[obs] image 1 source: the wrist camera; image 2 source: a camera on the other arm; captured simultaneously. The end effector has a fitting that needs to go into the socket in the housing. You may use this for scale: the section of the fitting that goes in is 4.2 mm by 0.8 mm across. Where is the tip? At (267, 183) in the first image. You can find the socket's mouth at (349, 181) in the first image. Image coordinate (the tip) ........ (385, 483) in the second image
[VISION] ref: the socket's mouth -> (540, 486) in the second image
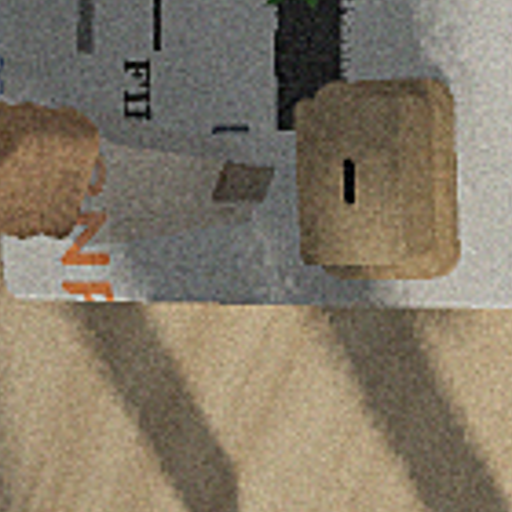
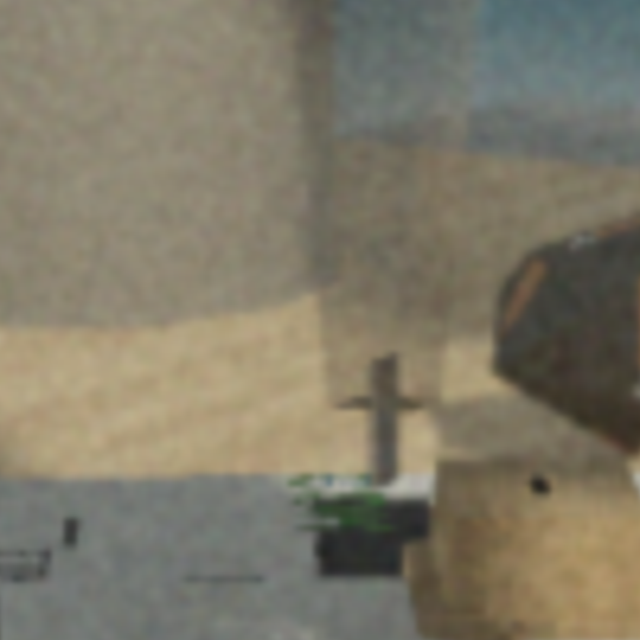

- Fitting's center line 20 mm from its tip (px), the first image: (147, 177)
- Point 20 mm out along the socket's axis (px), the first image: (233, 190)
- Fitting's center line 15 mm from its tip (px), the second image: (385, 250)
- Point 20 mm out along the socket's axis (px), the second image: (547, 176)
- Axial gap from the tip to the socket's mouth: 0.3 mm
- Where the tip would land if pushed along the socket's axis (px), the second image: (384, 487)
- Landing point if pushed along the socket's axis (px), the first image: (268, 183)
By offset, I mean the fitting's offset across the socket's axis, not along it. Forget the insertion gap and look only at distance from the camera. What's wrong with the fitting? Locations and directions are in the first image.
Too far from the camera.
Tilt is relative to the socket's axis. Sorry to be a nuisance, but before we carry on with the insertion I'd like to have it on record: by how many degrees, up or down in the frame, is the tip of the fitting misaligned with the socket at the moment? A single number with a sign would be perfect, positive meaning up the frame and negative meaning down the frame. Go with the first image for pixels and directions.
-4°
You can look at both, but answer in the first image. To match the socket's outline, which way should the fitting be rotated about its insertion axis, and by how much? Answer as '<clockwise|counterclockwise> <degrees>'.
counterclockwise 26
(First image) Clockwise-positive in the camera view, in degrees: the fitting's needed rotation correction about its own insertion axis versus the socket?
-26°
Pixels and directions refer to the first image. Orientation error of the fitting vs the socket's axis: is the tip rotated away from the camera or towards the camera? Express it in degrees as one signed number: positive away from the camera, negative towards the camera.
0
